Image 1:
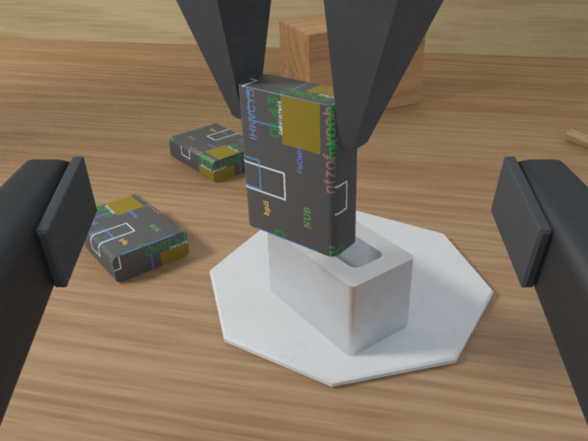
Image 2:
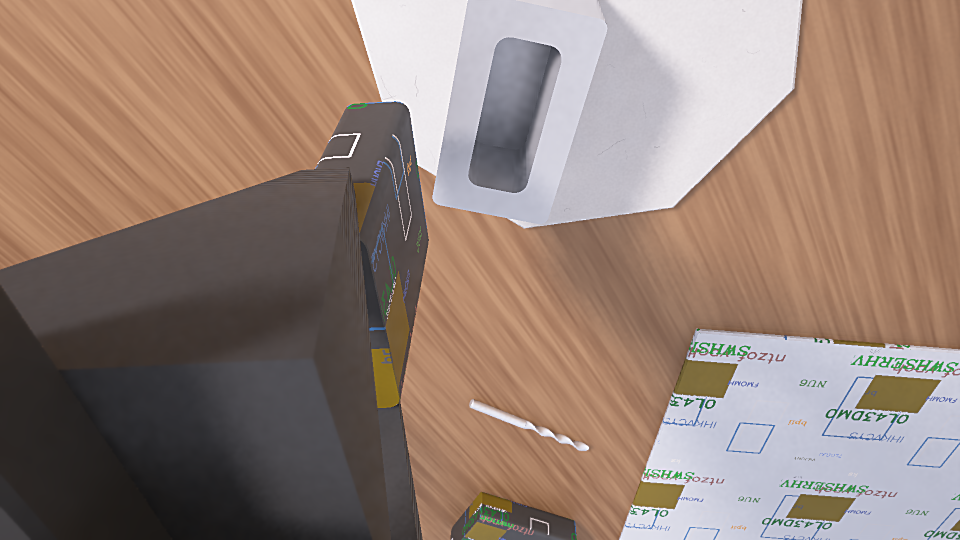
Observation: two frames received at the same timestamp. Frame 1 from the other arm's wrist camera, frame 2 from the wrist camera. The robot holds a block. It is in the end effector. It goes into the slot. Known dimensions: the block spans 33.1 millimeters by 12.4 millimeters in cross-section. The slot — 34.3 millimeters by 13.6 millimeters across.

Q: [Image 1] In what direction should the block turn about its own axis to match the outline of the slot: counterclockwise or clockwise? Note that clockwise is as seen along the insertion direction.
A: clockwise

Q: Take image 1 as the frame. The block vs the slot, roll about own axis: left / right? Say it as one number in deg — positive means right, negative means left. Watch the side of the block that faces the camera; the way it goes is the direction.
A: 16

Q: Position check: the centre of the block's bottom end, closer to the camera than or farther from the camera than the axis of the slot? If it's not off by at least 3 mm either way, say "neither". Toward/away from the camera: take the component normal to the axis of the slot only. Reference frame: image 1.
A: closer

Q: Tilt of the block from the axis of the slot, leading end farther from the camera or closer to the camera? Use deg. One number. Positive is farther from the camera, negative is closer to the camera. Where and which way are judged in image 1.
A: -1

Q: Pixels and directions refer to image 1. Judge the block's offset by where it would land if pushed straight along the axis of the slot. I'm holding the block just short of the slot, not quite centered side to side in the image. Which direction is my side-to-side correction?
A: Rightward.

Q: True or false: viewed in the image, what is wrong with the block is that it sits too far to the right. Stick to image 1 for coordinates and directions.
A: False

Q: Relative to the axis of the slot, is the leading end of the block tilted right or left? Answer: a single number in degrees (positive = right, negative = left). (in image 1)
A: 0

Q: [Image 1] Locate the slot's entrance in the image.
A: x=336, y=240

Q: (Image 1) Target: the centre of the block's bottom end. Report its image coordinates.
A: x=300, y=232

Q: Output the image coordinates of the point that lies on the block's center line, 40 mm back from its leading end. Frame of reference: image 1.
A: x=297, y=103

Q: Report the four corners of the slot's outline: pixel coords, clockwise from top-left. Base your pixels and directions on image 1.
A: x=291, y=226, x=321, y=214, x=385, y=255, x=354, y=269

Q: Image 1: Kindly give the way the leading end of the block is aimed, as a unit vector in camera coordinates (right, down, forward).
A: [0.03, 0.87, 0.49]

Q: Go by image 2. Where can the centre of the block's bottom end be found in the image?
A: x=389, y=181

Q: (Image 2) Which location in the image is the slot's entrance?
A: x=512, y=121

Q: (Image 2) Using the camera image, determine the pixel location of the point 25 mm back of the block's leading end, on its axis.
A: x=367, y=254

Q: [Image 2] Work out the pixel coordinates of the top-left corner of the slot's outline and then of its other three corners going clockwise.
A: x=497, y=34, x=565, y=48, x=524, y=195, x=465, y=183

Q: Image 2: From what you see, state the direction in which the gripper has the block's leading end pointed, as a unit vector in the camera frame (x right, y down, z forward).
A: [0.04, -0.60, 0.80]

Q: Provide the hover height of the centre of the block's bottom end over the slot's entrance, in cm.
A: 1.7 cm

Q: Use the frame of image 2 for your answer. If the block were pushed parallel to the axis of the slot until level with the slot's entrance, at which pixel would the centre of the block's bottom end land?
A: x=400, y=143

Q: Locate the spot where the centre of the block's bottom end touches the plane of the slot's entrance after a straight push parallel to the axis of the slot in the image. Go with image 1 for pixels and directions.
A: x=301, y=277
